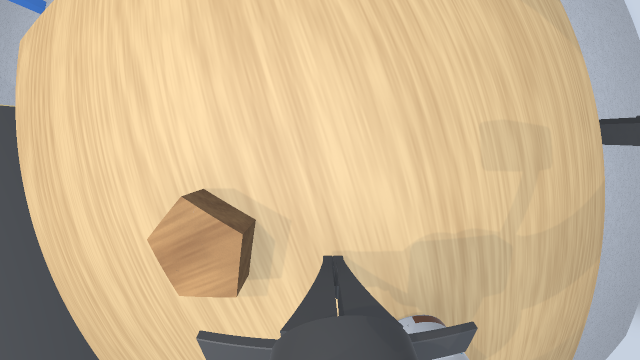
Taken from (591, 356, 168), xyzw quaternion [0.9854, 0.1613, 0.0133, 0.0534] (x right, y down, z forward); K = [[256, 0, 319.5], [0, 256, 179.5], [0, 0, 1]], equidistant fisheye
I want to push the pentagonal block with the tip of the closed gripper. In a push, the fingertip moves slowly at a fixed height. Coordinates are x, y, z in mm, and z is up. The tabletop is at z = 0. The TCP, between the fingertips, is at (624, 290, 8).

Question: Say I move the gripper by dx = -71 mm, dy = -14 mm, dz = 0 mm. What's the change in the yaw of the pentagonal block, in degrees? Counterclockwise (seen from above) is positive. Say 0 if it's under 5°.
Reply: 0
